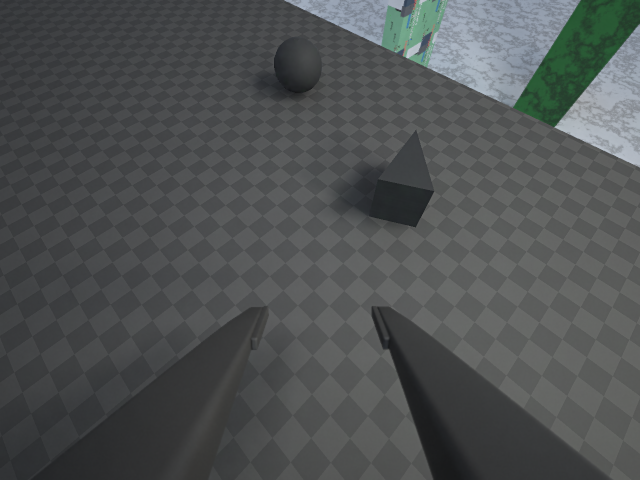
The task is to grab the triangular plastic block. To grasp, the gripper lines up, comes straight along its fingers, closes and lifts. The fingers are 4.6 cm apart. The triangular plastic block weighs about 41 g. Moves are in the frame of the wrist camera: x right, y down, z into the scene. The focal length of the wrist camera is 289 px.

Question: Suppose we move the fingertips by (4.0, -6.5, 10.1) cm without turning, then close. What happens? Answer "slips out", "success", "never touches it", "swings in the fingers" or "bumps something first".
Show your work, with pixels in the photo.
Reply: Open fingertips: (341, 198) and (399, 198)
Their height above the table: 0.7 cm
Way in: a finger hits the triangular plastic block at (423, 200).
Answer: bumps something first
